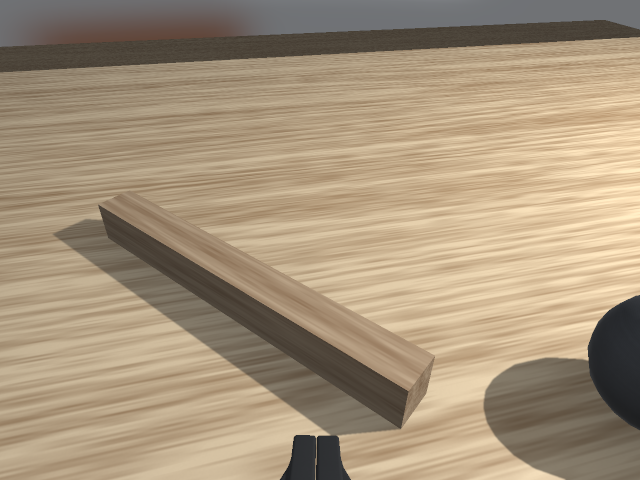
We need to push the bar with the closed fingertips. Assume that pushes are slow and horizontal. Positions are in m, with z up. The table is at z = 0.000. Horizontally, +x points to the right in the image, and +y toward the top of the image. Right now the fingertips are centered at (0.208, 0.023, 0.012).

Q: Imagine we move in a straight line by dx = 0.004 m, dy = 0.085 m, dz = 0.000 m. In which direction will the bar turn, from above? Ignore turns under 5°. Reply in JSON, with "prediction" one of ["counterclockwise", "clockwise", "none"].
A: {"prediction": "counterclockwise"}

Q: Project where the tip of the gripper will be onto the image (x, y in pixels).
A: (325, 300)

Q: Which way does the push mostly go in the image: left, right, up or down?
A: up

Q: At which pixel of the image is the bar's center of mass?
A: (236, 284)

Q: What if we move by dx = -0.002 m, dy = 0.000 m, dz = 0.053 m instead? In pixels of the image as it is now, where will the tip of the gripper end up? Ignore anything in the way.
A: (310, 371)

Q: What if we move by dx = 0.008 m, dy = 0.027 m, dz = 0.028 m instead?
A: (338, 356)

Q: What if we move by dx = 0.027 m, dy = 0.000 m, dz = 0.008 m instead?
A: (399, 461)
